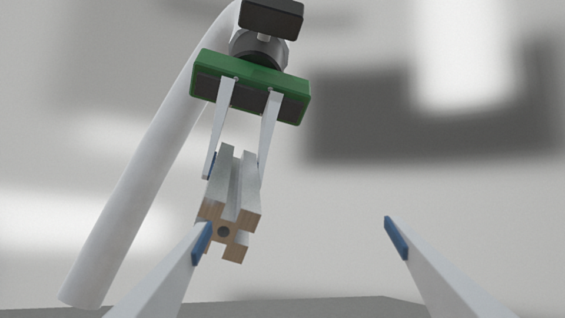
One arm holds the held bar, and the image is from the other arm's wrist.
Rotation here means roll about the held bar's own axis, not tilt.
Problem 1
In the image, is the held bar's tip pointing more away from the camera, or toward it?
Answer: toward
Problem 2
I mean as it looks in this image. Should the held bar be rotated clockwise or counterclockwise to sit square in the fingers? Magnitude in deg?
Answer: counterclockwise, 5°
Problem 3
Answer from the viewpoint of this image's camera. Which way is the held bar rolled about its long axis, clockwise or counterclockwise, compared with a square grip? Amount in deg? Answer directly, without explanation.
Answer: clockwise, 5°
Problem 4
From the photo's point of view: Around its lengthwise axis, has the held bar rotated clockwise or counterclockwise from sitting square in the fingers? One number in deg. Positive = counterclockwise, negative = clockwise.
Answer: -5
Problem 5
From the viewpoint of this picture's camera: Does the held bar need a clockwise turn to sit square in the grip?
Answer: no
